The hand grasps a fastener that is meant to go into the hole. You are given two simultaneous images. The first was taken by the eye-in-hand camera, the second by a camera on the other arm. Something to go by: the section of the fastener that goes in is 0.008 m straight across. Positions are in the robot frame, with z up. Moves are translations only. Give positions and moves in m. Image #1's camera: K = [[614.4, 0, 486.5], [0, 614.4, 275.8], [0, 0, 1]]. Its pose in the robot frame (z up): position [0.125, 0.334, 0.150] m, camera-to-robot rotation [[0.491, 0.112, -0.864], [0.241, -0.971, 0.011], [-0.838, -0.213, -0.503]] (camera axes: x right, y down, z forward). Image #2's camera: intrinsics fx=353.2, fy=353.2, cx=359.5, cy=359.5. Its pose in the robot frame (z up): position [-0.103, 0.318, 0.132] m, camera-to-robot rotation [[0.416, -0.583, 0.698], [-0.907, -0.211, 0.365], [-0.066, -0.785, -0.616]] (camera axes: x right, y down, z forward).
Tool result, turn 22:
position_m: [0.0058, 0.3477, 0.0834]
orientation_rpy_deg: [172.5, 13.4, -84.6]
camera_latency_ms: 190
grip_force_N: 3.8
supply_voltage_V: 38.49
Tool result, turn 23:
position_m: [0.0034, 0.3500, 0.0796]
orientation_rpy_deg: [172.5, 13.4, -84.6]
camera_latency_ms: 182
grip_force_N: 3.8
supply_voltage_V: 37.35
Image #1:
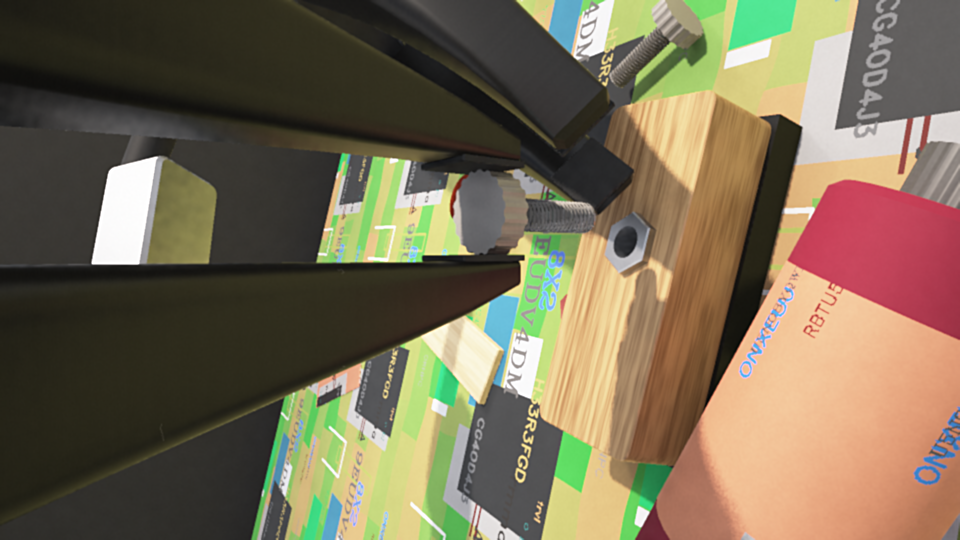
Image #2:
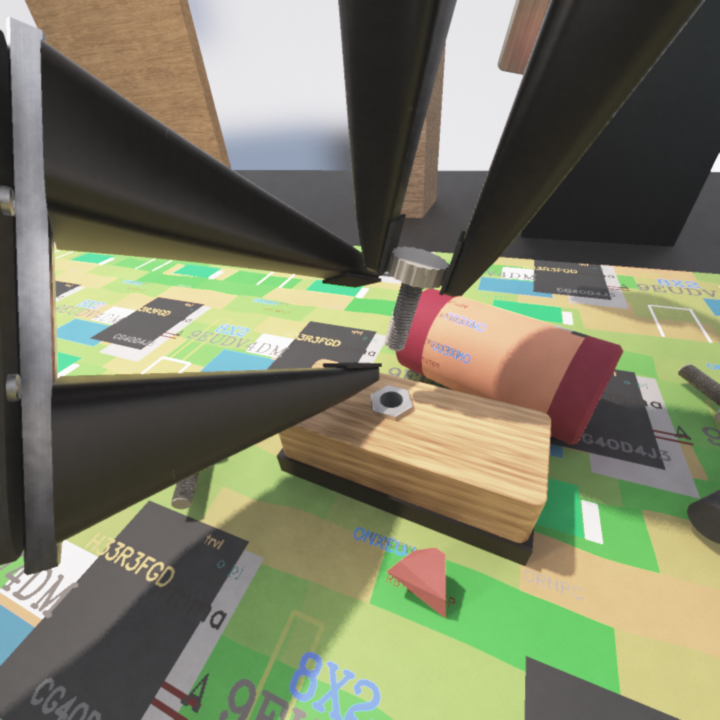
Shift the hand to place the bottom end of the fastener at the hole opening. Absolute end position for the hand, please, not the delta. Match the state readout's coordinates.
[-0.0037, 0.3486, 0.0581]
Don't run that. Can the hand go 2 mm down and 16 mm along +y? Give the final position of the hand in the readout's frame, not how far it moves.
[0.0034, 0.3660, 0.0776]
